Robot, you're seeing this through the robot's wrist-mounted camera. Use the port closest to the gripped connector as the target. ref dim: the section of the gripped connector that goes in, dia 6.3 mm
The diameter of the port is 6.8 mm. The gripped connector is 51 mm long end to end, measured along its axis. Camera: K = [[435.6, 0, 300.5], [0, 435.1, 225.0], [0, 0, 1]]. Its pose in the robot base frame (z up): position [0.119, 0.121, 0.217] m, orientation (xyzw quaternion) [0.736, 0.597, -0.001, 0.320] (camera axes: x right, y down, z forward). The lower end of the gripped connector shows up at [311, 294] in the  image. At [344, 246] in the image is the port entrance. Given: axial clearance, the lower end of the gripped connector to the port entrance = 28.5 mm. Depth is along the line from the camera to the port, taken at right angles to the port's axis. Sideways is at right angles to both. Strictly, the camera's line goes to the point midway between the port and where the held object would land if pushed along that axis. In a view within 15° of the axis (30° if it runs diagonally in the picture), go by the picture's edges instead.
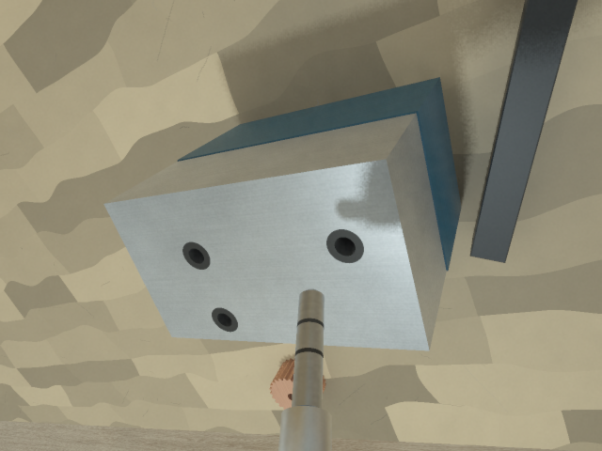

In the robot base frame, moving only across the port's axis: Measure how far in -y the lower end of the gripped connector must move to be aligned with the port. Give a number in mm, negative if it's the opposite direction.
1.1
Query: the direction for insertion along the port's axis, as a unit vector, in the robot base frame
[0.00, 0.00, -1.00]
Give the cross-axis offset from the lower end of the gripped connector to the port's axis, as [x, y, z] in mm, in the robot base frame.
[2.8, -1.1, 0.0]
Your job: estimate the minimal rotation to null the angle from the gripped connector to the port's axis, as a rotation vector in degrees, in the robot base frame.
[13, -21, 0]
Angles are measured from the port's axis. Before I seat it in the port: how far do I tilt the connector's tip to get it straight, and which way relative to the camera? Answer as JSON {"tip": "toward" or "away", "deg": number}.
{"tip": "away", "deg": 8}
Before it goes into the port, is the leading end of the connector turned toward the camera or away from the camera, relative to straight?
toward
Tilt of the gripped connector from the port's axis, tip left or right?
left
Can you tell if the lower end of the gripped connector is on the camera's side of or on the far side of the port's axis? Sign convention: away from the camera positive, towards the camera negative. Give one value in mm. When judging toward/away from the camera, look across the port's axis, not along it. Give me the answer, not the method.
-2.8
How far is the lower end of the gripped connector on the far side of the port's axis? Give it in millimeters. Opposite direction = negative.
-2.8
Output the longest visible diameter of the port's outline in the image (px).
22 px
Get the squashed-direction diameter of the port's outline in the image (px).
18 px
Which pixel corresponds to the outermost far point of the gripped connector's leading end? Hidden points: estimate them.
[308, 298]
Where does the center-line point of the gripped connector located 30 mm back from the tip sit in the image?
[306, 415]
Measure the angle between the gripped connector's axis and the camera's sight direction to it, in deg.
55 degrees
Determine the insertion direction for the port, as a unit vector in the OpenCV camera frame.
[0.38, -0.47, 0.80]
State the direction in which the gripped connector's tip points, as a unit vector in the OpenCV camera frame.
[0.05, -0.72, 0.70]
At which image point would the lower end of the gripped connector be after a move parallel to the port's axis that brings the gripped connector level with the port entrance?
[346, 238]
